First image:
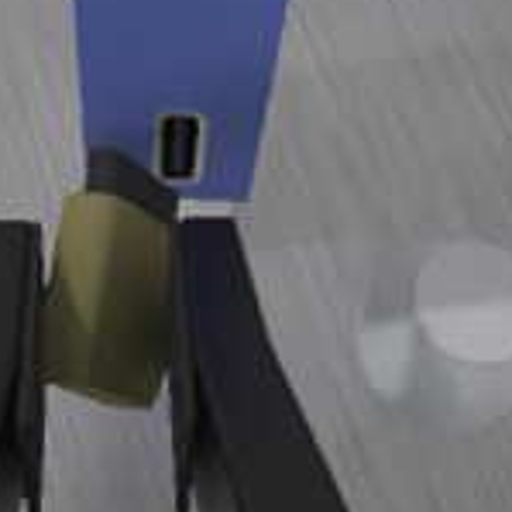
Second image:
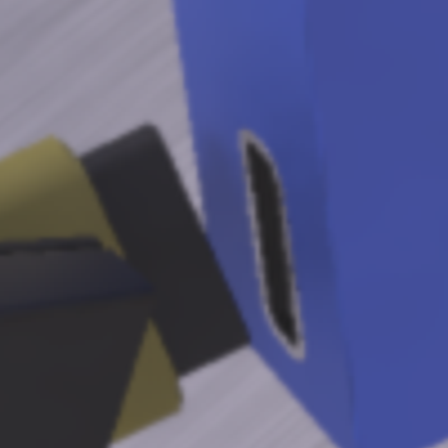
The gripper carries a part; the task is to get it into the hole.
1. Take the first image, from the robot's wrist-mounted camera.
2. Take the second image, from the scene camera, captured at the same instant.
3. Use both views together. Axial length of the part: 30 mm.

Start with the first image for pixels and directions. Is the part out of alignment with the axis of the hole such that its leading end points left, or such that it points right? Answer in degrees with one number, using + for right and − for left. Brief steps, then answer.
Leading end at x=137, y=172
30 mm back along its center line: x=98, y=395
If it were straight, that would be at x=121, y=391
The difference has a component of 23.9 px left
At about 8.12 px/mm, that's 23.9 / 8.12 = 2.9 mm
Its tail end leans asin(2.9 / 30) = 6° that way, so its leading end points right
Final answer: 6
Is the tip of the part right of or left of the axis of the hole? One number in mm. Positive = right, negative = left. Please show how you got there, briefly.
Leading end at x=137, y=172, hole at x=178, y=149
Gap along the axis ≈ 3.3 mm
Pushed straight in, it lands at x=138, y=150
Its miss has a component of 39.9 px left
Scale that way ≈ 7.49 px/mm
Offset = 39.9 / 7.49 = 5.3 mm
Final answer: -5.3
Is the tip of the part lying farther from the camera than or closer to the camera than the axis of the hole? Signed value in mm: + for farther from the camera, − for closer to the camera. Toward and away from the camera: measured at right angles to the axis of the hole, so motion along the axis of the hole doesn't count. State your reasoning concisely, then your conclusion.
The first image: leading end at x=137, y=172, hole at x=178, y=149
The second image: leading end at x=202, y=233, hole at x=272, y=245
Let g be the gap along the axis, d the offset away from the first image's camera, and s the offset to the right in the first image
s ≈ -5.3 mm
In the first image it looks 3.3 mm out along the axis: 0.88 g + 0.47 d + 0.01 s = 3.3
In the second image it looks -3.0 mm across the axis (down is positive): 0.73 d + 0.69 s = -3.0
Solving: g = 3.3 mm, d = 0.9 mm
Final answer: 0.9
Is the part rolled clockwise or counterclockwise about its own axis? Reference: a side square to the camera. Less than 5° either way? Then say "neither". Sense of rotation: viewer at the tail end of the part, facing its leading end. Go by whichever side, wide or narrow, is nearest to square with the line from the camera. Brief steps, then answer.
Across its leading end, its midline runs from x=122, y=173 to x=152, y=172
Square to the camera, that would run from x=120, y=169 to x=154, y=175
So it's rolled about 33° counterclockwise
Final answer: counterclockwise
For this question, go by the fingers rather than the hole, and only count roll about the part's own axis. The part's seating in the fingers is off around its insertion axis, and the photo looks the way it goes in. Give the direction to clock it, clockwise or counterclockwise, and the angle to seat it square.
clockwise, 31°
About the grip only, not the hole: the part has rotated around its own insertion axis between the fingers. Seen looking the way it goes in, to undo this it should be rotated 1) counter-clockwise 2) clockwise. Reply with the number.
2
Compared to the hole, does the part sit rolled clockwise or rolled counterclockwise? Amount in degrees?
30° counterclockwise
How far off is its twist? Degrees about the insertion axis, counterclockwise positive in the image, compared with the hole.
+30
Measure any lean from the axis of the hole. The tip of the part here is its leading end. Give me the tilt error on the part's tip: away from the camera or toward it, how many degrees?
Toward the camera, 8°
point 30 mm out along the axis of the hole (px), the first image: x=167, y=366
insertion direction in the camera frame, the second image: [0.85, -0.38, 0.37]
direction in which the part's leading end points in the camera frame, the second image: [0.88, -0.43, 0.20]
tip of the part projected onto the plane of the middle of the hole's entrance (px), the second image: x=240, y=216
